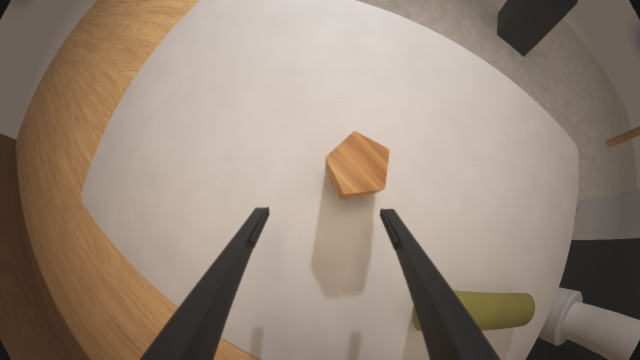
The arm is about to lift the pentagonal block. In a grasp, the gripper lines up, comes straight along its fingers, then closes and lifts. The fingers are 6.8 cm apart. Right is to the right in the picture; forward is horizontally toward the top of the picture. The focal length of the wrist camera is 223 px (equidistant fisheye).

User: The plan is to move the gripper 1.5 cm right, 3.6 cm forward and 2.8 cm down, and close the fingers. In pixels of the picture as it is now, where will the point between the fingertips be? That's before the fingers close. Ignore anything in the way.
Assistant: (344, 164)

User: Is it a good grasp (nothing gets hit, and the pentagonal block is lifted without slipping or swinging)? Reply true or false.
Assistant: true

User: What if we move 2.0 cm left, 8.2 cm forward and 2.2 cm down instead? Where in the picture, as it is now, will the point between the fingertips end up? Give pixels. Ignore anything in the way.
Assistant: (298, 107)

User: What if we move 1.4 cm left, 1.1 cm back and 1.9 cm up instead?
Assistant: (297, 231)

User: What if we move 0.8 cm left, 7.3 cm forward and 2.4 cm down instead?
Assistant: (314, 117)

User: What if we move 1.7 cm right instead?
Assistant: (352, 211)
